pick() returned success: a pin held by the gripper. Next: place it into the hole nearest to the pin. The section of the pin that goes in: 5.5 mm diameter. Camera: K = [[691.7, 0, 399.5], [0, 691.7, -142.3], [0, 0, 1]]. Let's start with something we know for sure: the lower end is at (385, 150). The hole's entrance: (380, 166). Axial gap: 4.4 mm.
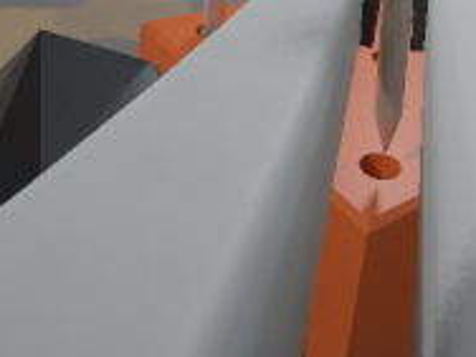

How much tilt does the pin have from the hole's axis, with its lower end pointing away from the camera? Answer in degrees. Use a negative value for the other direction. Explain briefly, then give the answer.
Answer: Lower end at (385, 150)
20 mm back along its center line: (392, 56)
If it were straight, that would be at (402, 53)
The difference has a component of 3.5 px toward the camera
At about 2.46 px/mm, that's 3.5 / 2.46 = 1.4 mm
Its back end leans asin(1.4 / 20) = 4° that way, so its lower end points away from the camera
Answer: 4
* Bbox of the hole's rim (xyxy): [358, 152, 401, 180]
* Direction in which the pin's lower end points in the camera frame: [-0.08, 0.97, 0.24]
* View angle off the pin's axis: 53 degrees
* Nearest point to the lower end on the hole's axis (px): (383, 145)
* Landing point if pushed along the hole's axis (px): (381, 171)
